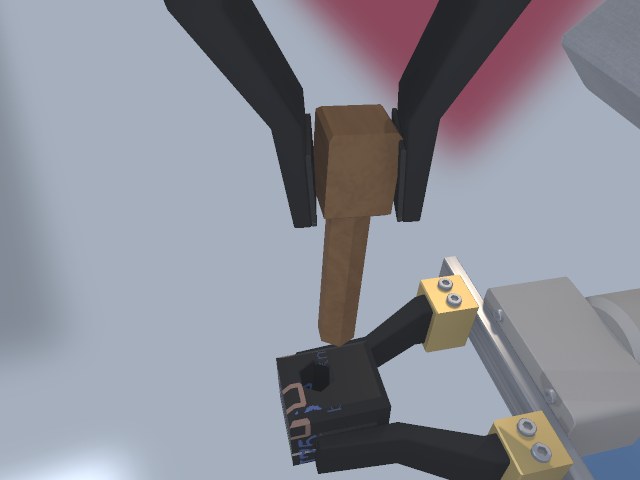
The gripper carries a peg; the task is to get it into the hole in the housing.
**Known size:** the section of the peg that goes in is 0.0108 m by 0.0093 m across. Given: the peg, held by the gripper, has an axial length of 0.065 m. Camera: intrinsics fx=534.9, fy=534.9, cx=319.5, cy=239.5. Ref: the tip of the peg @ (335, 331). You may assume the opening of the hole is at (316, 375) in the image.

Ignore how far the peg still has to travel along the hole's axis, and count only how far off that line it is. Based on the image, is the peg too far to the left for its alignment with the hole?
No
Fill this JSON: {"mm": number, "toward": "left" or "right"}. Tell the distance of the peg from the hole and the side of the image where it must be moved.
{"mm": 6, "toward": "left"}
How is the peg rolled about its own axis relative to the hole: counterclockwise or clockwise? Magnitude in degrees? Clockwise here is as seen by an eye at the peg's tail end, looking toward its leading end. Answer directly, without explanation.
2.0° clockwise
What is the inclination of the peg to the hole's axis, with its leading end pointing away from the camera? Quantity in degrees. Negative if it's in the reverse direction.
-3.0
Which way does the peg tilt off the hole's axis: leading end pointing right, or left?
left
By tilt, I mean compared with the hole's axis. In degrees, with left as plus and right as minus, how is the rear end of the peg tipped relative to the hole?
-3.6°
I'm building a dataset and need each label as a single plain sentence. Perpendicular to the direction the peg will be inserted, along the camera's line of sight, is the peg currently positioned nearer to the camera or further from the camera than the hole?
It is positioned further from the camera.
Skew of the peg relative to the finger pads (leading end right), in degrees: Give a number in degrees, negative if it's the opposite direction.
-6.5
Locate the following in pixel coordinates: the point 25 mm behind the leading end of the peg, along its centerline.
(342, 265)
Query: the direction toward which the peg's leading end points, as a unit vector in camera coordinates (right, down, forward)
[-0.05, 0.78, 0.63]
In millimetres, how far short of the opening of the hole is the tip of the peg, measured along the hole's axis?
20 mm
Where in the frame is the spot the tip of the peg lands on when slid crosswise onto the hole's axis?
(315, 335)
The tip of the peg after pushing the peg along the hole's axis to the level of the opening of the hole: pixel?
(335, 372)
